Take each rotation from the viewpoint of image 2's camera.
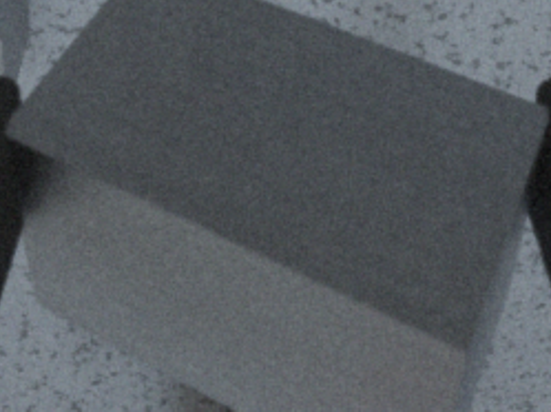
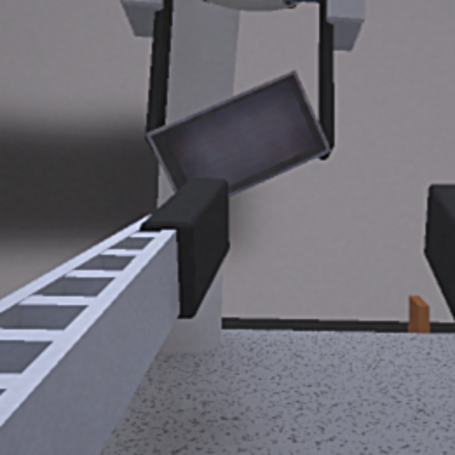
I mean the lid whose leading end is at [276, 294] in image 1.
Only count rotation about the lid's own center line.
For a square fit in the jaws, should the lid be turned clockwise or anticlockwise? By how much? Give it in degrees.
clockwise, 26.4°
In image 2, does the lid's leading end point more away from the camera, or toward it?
toward
